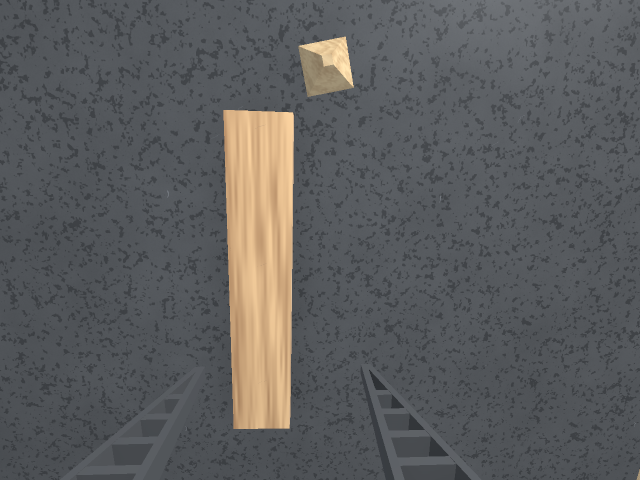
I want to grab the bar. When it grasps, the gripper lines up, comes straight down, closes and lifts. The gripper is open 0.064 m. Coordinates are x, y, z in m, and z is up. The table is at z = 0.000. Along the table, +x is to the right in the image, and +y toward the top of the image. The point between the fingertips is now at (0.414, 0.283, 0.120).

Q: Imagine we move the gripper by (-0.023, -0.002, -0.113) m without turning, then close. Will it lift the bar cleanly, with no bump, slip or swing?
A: Yes.

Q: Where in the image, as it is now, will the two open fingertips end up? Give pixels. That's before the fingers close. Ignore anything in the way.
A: (219, 281) and (305, 280)

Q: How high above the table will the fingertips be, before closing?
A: 0.007 m
